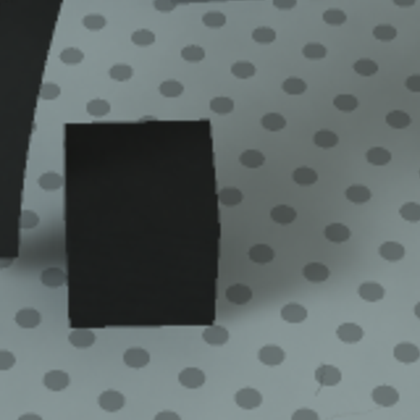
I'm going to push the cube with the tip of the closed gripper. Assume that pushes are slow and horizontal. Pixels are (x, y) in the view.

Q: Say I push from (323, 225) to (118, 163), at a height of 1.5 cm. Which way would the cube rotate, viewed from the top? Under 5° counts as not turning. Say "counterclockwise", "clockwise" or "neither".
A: counterclockwise
